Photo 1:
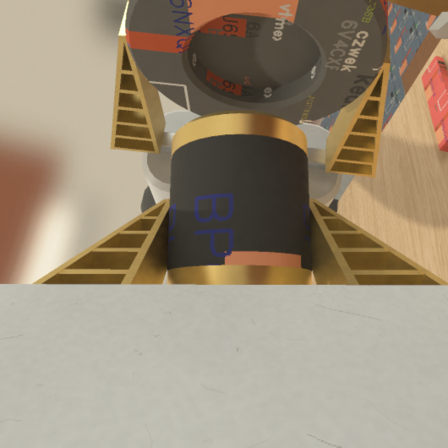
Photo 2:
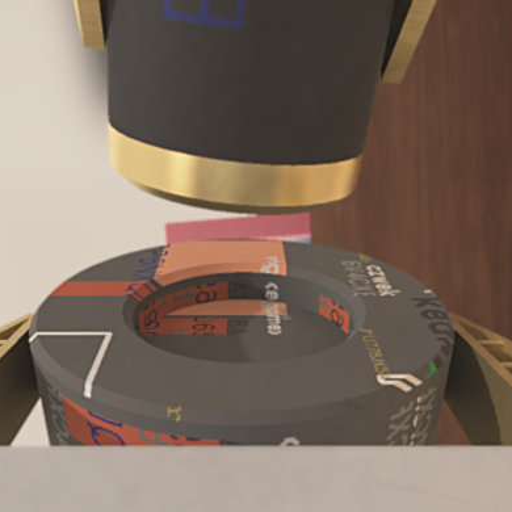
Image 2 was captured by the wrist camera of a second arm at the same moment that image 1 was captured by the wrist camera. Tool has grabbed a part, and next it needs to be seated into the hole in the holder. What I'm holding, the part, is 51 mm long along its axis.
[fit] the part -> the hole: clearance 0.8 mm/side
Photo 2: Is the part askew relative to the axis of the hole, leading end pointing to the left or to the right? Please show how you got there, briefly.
Leading end at [233, 177]
20 mm back along its center line: [246, 44]
If it were straight, that would be at [232, 43]
The difference has a component of 14.0 px to the right
At about 6.58 px/mm, that's 14.0 / 6.58 = 2.1 mm
Its tail end leans asin(2.1 / 20) = 6° that way, so its leading end points to the left
=> Left
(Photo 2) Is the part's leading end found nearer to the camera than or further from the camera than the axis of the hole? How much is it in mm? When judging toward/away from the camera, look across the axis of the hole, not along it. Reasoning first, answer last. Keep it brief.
Photo 2: leading end at [233, 177], hole at [244, 303]
Photo 1: leading end at [239, 139], hole at [253, 69]
Let g be the gap along the axis, d the offset away from photo 2's camera, and s the offset to the right in photo 2
s ≈ -1.9 mm
In photo 2 it looks 21.3 mm out along the axis: 0.91 g + 0.41 d = 21.3
In photo 1 it looks 20.4 mm out along the axis: 0.8 g - 0.6 d = 20.4
Solving: g = 24.2 mm, d = -1.7 mm
=> Nearer, 1.7 mm
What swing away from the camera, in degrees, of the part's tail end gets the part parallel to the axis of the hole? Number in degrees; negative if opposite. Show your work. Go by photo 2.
If it were straight, the part would be seen about 78° from end-on
It's seen about 75° from end-on
Its tail end leans 78 - 75 = 3° nearer to the camera, so its leading end points further from the camera
=> 3
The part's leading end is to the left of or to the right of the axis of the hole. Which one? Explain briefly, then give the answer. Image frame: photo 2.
Leading end at [233, 177], hole at [244, 303]
Gap along the axis ≈ 24.1 mm
Pushed straight in, it lands at [234, 307]
Its miss has a component of 10.0 px to the left
Scale that way ≈ 5.27 px/mm
Offset = 10.0 / 5.27 = 1.9 mm
=> Left
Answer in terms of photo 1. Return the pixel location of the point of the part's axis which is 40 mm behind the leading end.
[239, 269]
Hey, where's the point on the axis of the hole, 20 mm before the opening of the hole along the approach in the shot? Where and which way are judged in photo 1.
[247, 125]
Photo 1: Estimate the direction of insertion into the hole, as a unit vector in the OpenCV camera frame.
[0.11, -0.96, 0.24]
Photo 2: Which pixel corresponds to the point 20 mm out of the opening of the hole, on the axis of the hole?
[244, 198]
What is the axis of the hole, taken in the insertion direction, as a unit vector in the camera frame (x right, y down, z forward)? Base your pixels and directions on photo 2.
[0.00, 0.87, 0.49]
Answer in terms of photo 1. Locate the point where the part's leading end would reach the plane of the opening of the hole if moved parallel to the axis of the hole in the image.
[247, 72]
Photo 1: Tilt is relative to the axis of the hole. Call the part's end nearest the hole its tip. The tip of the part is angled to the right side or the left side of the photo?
It is angled to the left side.
